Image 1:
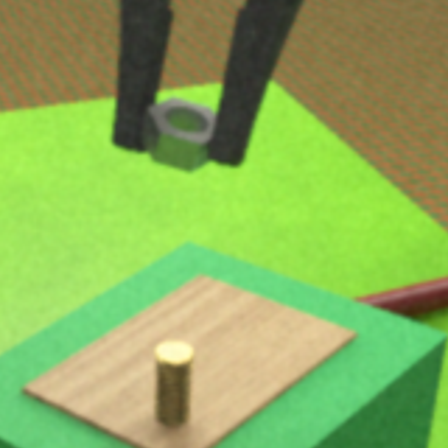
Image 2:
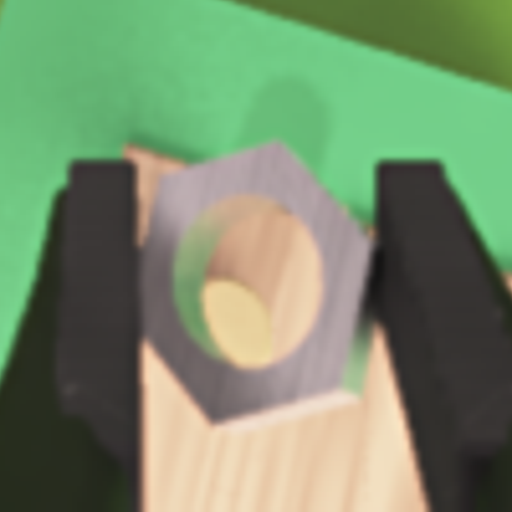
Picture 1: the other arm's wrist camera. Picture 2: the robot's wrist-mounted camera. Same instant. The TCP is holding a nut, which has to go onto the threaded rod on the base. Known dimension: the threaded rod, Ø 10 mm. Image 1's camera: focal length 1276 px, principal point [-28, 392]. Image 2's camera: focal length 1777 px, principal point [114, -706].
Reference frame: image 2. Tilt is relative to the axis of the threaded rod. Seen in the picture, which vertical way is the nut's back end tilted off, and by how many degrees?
Up, 5°

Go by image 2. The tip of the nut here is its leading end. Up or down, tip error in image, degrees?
Down 5°

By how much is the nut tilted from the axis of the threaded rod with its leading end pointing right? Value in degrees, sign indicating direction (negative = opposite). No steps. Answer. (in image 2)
17

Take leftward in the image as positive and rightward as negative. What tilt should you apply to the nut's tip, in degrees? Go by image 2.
17°

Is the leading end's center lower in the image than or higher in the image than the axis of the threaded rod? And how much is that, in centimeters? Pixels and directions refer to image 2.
Higher, 0.24 cm

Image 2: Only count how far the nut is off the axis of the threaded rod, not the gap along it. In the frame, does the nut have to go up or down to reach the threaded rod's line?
It has to go down in the frame.

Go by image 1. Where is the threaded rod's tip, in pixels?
[174, 351]

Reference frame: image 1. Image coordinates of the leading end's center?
[176, 149]

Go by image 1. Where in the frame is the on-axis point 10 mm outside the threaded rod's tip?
[175, 318]

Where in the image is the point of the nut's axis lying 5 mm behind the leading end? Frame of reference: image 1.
[182, 132]

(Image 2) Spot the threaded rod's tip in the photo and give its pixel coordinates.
[225, 332]

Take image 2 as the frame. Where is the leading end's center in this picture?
[273, 292]

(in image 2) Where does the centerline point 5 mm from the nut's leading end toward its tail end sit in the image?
[257, 284]

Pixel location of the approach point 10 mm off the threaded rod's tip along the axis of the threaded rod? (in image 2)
[230, 332]

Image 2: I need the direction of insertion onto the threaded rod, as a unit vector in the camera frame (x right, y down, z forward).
[0.00, 0.51, 0.86]

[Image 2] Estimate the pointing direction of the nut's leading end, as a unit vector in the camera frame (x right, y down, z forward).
[0.29, 0.55, 0.78]

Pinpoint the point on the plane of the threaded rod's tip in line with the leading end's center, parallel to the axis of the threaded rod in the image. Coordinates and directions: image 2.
[230, 305]

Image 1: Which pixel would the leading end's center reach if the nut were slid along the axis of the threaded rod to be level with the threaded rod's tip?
[169, 355]

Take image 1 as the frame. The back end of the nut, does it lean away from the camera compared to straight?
No

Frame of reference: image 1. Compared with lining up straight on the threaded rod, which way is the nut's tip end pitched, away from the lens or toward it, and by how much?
Away from the lens, 10°
